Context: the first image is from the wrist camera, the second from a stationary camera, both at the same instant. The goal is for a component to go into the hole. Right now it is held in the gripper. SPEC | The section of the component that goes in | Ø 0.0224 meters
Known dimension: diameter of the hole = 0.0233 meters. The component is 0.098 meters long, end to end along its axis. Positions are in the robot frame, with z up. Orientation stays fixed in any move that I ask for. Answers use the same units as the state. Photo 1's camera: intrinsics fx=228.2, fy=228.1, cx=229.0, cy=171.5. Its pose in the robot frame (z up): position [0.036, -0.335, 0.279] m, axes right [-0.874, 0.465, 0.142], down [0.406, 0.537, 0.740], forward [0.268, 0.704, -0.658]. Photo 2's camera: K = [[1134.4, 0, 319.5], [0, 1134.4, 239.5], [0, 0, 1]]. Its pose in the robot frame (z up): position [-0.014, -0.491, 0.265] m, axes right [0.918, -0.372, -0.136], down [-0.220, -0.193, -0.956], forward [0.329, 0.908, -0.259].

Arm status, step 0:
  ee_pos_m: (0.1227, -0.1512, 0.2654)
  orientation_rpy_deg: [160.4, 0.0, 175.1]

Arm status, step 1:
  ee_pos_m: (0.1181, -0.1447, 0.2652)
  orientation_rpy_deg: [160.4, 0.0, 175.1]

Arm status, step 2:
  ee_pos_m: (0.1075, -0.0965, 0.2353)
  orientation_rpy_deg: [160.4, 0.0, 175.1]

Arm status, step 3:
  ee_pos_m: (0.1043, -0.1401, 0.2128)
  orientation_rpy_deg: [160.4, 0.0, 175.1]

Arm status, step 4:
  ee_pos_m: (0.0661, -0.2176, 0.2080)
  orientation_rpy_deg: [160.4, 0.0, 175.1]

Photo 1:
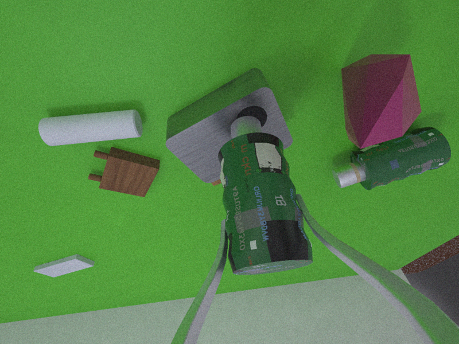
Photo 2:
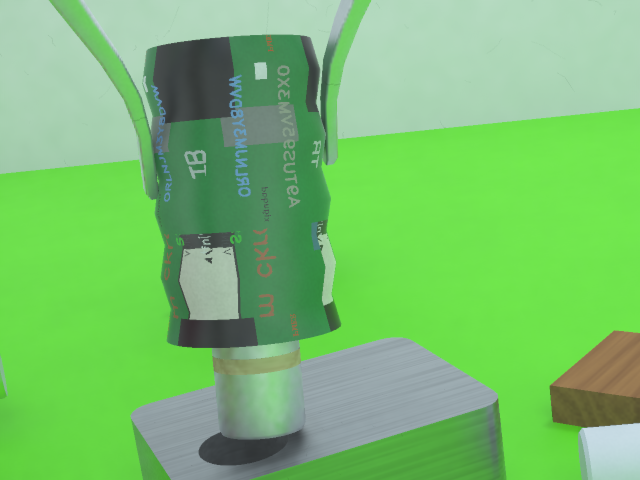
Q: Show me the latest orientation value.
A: [160.4, 0.0, 175.1]
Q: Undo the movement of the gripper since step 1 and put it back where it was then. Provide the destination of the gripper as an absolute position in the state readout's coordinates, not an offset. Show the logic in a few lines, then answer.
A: Now at (0.0661, -0.2176, 0.2080)
Move by (0.0520, 0.0729, 0.0572)
x: 0.0661 + 0.0520 = 0.1181
y: -0.2176 + 0.0729 = -0.1447
z: 0.2080 + 0.0572 = 0.2652
So: (0.1181, -0.1447, 0.2652)
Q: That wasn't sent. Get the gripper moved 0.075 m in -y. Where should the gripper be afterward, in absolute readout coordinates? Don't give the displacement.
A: (0.0661, -0.2926, 0.2080)
